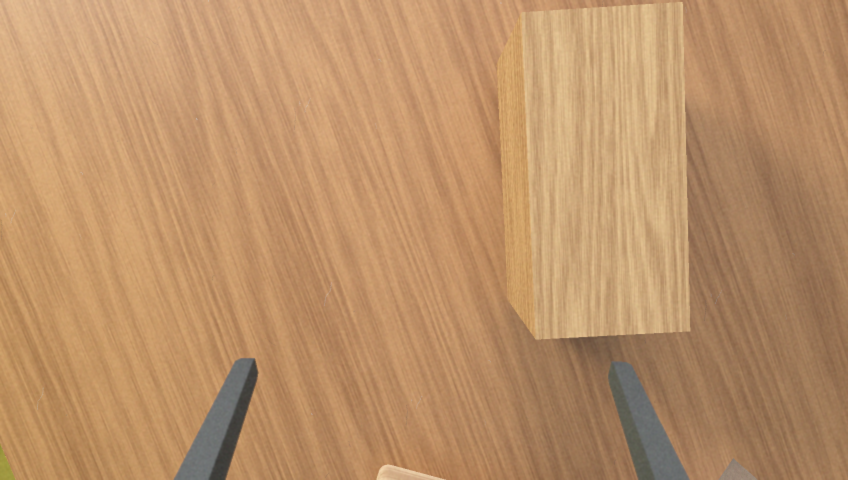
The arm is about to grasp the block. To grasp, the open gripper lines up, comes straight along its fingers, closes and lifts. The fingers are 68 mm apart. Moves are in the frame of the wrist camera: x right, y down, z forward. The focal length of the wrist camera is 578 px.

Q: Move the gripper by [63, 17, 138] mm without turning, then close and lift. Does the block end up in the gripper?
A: No.
